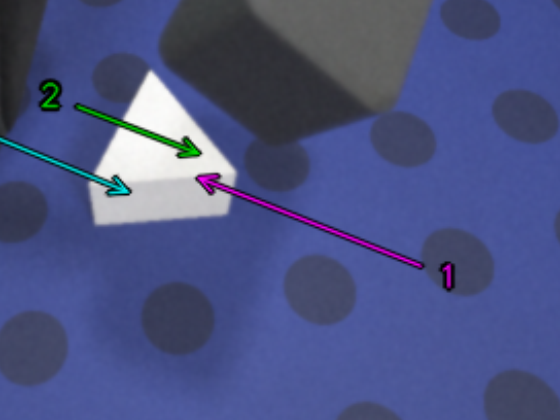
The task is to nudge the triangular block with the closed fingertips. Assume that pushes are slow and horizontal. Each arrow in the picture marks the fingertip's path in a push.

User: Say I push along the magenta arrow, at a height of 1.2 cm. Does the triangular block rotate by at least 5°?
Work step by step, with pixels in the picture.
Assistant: The push goes from (421, 266) to (199, 178).
In the picture, it goes mostly left.
The center of mass is at (158, 163).
The push's line passes through the center of mass.
Pushing left, through the center of mass, slides it with almost no turn.
Answer: No.
